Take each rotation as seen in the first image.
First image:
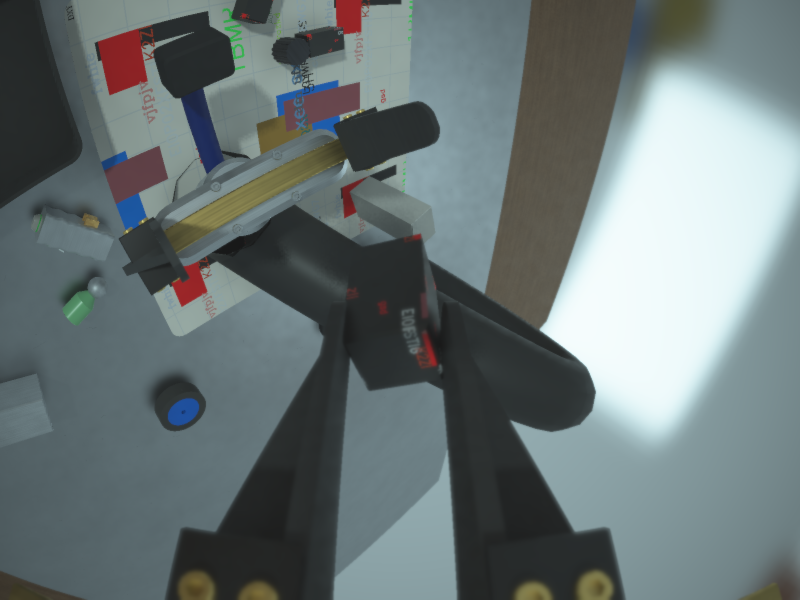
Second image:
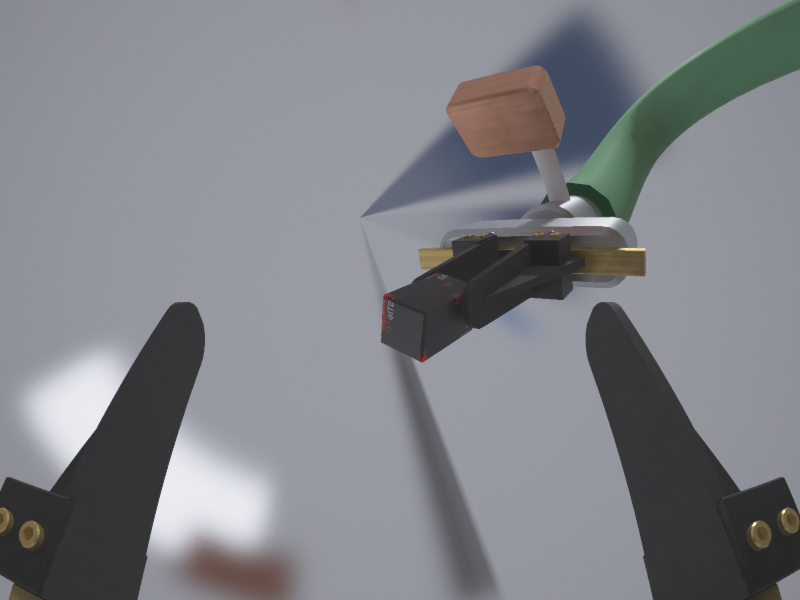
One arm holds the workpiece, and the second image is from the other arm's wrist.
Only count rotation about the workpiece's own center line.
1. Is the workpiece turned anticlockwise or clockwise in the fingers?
Anticlockwise

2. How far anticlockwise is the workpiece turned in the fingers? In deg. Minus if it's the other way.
15.3
